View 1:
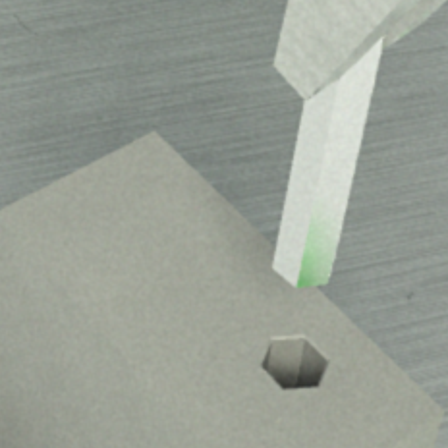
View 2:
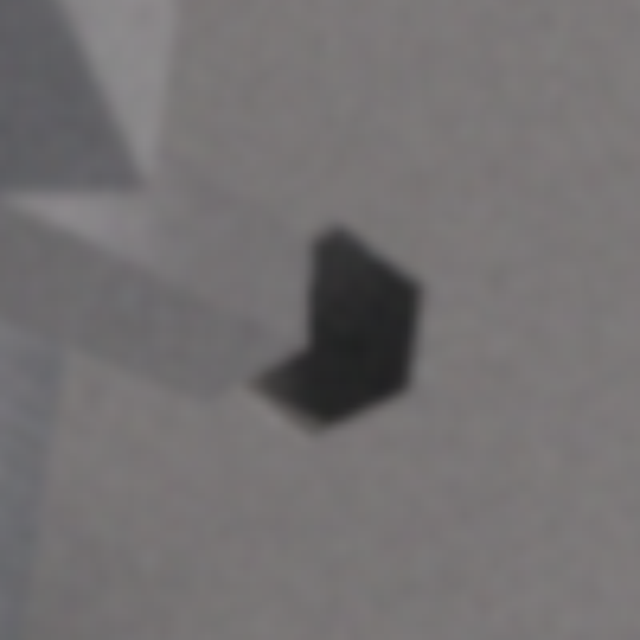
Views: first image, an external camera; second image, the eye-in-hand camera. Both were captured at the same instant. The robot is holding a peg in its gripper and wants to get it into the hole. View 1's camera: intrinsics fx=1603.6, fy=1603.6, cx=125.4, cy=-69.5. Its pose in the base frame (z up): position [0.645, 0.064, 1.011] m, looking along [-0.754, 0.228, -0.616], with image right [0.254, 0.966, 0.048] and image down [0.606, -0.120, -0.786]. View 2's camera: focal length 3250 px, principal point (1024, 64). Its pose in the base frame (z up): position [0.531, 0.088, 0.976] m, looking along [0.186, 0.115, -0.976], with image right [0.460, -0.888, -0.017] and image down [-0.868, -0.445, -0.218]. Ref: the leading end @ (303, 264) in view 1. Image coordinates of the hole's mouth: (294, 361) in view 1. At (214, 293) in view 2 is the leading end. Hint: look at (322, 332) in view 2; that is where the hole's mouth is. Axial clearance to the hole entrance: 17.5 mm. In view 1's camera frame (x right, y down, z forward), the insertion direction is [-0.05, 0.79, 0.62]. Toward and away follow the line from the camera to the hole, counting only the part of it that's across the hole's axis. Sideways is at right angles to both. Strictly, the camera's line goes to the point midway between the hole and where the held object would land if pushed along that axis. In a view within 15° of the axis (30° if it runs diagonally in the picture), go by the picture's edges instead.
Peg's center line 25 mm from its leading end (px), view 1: (336, 108)
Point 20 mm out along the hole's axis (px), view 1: (314, 254)
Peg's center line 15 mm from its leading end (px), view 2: (66, 218)
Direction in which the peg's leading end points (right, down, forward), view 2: [0.05, 0.22, 0.97]
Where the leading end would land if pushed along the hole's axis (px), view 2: (328, 358)
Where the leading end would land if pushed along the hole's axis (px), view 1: (286, 357)
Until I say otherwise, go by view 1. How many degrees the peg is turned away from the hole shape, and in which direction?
5° counterclockwise
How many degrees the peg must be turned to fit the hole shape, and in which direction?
5° clockwise
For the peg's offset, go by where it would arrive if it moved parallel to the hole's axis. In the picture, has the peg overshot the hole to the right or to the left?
It has overshot to the left.
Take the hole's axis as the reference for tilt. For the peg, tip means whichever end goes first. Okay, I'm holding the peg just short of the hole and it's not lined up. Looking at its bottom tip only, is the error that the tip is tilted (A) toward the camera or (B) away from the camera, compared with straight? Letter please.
A
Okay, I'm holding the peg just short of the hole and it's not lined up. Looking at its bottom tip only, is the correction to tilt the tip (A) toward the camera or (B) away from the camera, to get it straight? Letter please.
B
